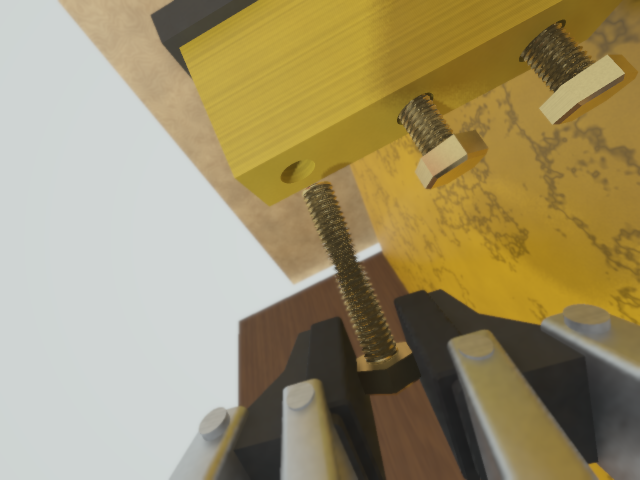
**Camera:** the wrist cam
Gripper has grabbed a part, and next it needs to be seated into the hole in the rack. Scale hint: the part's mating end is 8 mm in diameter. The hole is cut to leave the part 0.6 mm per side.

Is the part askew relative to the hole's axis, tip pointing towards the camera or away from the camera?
towards
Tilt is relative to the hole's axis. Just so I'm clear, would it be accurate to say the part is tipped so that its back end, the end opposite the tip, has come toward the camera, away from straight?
No
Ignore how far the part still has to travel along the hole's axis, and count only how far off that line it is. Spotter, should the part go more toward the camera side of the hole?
Yes
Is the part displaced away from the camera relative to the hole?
Yes
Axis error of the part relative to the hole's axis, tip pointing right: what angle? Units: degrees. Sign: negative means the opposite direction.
5
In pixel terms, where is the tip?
[316, 188]
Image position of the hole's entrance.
[298, 172]
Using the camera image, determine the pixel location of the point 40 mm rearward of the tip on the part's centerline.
[379, 347]
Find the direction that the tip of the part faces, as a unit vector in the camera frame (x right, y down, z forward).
[-0.36, -0.93, 0.12]
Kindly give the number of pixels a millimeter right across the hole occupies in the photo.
4.1
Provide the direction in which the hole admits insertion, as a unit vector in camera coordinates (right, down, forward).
[-0.42, -0.88, 0.23]
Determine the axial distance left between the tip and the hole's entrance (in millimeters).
5.6 mm
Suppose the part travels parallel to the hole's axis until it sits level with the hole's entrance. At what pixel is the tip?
[306, 169]
